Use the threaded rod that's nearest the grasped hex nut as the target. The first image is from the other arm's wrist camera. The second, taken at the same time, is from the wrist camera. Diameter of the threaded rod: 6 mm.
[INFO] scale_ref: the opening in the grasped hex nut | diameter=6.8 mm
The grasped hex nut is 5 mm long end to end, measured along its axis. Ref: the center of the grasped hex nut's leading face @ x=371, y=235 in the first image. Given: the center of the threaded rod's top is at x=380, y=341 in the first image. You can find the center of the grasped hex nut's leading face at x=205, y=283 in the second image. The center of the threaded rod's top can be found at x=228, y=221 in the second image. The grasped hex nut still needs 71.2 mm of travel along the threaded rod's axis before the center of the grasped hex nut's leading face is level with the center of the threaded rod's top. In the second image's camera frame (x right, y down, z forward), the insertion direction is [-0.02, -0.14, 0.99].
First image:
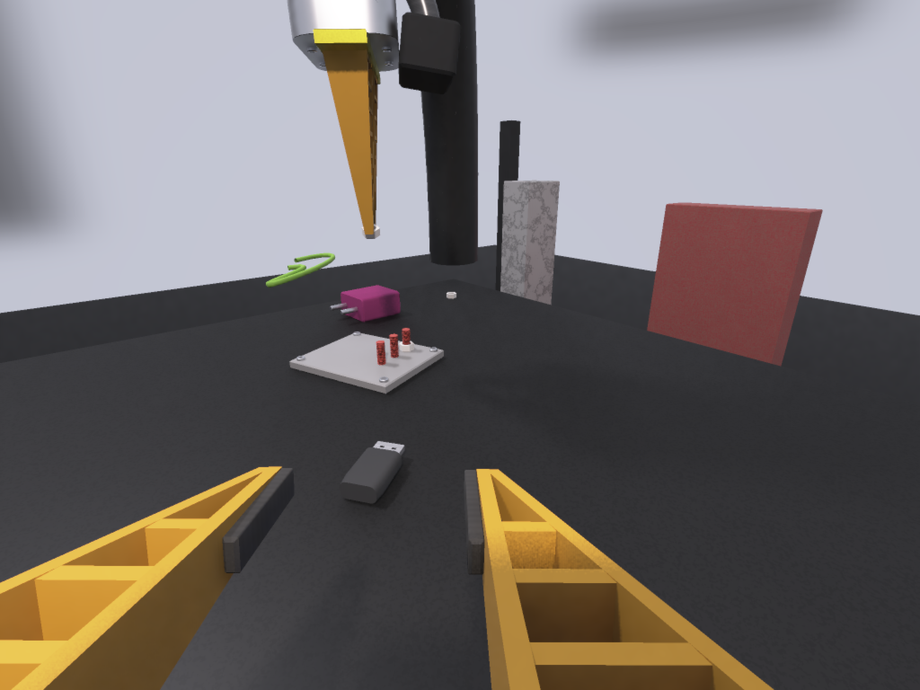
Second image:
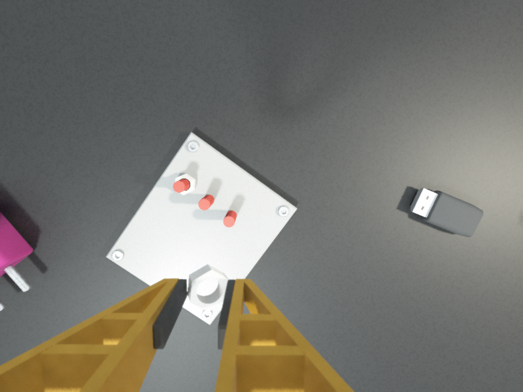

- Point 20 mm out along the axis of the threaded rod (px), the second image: x=224, y=231
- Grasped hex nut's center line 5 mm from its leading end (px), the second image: x=209, y=290
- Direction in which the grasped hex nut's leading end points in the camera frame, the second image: [-0.38, -0.13, 0.92]
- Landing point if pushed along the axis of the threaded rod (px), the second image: x=228, y=224
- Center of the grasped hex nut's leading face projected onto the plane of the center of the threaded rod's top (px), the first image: x=378, y=341
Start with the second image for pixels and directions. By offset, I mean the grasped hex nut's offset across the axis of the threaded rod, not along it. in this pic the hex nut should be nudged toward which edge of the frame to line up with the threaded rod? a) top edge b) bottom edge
a
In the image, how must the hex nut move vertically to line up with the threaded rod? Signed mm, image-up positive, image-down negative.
+1 mm
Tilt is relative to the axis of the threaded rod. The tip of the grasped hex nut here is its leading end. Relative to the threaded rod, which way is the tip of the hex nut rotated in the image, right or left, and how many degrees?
Left, 21 degrees
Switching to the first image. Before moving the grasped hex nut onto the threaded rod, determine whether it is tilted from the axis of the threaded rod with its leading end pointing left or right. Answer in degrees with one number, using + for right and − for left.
1
